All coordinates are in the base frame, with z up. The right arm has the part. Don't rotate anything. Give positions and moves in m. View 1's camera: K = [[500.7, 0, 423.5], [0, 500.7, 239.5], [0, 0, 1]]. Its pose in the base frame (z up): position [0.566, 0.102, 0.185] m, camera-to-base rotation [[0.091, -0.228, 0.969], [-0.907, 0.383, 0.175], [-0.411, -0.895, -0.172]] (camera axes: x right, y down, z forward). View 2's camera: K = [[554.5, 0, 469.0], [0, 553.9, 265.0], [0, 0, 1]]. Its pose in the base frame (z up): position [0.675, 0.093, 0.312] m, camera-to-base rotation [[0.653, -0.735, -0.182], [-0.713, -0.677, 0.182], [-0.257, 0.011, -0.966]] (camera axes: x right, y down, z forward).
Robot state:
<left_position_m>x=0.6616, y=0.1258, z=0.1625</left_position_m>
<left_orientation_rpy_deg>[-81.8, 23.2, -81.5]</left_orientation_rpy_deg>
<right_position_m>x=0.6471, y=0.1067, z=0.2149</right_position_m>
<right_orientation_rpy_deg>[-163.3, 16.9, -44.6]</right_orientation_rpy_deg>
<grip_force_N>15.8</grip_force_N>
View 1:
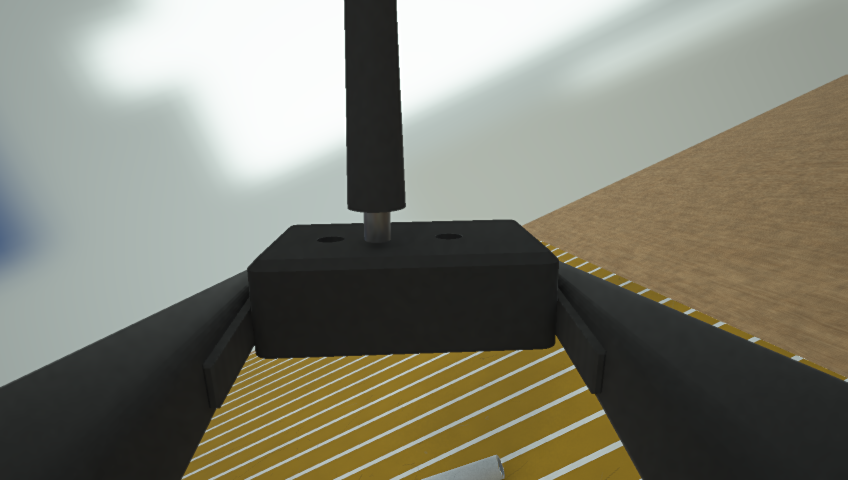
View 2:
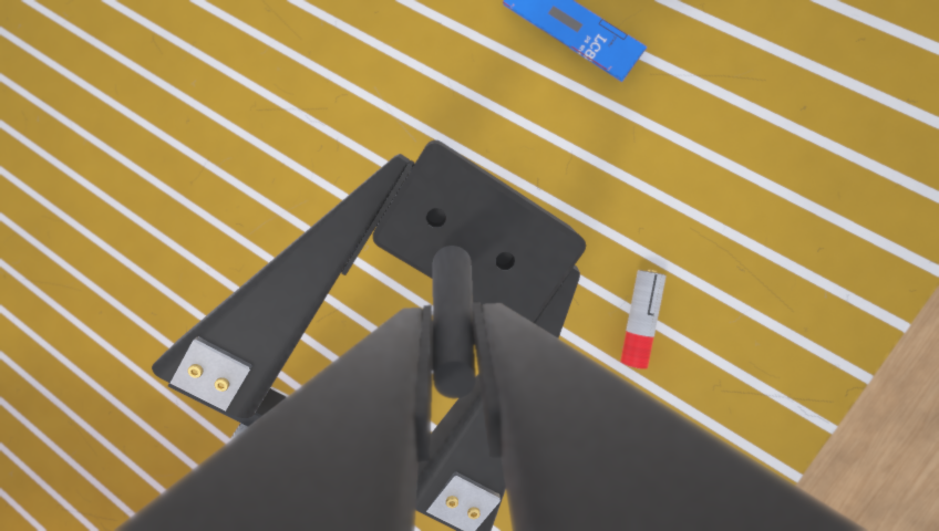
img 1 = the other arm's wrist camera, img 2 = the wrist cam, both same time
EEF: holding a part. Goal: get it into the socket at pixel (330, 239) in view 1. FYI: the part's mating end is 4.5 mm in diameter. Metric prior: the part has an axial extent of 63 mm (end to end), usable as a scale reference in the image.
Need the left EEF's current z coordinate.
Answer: 0.1625 m

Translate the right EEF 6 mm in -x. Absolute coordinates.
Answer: x=0.6411, y=0.1067, z=0.2149

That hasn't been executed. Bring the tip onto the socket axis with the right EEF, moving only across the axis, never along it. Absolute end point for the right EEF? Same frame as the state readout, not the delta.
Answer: x=0.6523, y=0.1155, z=0.2187
